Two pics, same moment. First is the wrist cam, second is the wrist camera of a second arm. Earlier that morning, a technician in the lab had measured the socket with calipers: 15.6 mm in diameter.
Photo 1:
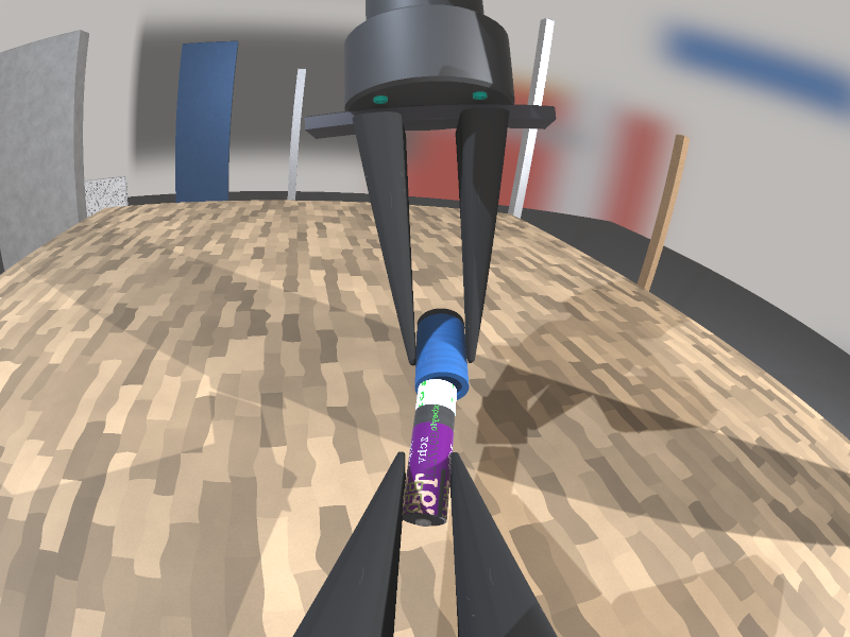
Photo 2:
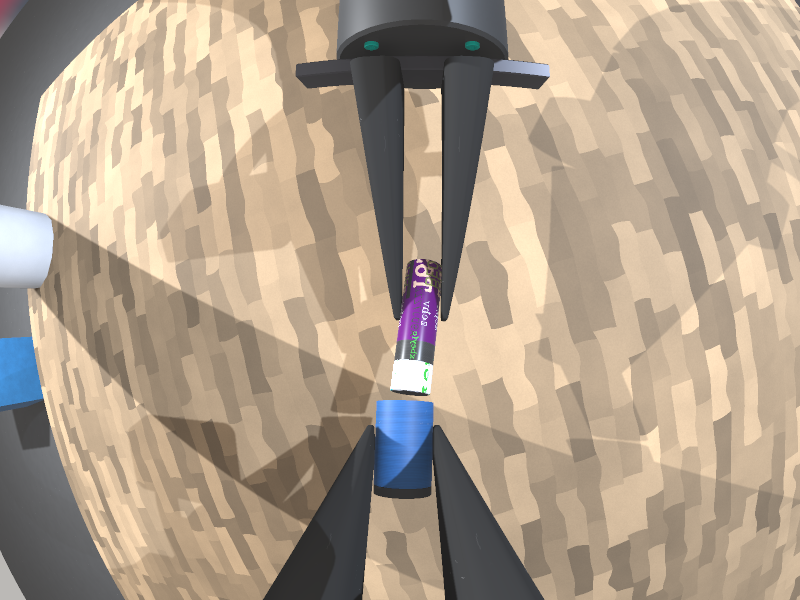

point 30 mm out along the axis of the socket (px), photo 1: [443, 459]
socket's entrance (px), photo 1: [441, 388]
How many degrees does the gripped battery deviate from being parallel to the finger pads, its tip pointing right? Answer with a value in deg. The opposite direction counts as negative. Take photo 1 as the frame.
+5.0
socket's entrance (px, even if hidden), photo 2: [405, 402]
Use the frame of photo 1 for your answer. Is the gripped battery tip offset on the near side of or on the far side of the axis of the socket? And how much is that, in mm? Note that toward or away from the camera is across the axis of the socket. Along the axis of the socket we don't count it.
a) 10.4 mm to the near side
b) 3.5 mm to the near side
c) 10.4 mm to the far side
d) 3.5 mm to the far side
b
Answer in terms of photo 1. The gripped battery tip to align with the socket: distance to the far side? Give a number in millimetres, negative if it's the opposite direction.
+3.5
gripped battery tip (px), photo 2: [410, 393]
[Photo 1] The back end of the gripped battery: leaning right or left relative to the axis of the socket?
left
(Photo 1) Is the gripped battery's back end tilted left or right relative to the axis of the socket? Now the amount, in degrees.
left, 5.3°
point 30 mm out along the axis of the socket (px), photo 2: [407, 323]
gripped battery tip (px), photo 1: [437, 389]
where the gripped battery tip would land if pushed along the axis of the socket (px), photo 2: [409, 401]
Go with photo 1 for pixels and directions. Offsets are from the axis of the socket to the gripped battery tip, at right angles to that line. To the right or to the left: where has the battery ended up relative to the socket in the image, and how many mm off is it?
To the left, 1.7 mm
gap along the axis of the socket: 3.0 mm
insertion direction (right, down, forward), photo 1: [0.00, -0.71, 0.70]
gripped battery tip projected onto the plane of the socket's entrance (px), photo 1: [437, 383]
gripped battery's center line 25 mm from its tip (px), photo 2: [417, 326]
